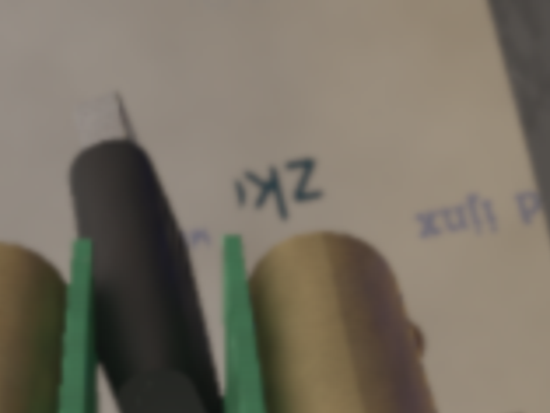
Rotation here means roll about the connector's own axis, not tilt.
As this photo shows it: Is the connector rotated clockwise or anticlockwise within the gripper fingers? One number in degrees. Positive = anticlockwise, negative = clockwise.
+18
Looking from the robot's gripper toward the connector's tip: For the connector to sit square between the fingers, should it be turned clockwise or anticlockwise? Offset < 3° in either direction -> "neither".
clockwise
